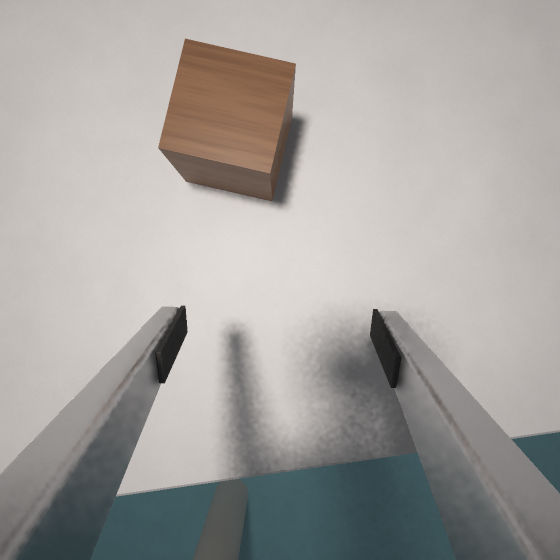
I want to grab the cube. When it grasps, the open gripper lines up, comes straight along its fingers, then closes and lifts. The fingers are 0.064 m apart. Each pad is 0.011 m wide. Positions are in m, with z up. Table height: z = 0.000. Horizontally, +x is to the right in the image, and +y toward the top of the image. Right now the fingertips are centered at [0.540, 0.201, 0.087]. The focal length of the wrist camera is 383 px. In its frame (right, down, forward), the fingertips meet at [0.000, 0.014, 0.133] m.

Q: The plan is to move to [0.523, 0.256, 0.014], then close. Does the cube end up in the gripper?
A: No.

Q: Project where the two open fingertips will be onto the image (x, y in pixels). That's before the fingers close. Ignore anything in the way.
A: [188, 209] and [306, 212]

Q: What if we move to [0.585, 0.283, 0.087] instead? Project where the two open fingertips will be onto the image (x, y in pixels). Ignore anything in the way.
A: [314, 88] and [494, 91]

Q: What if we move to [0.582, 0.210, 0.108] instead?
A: [312, 294] and [532, 298]

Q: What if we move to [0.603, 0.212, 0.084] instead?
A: [364, 287] and [544, 290]

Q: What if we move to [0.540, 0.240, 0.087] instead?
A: [187, 209] and [370, 213]
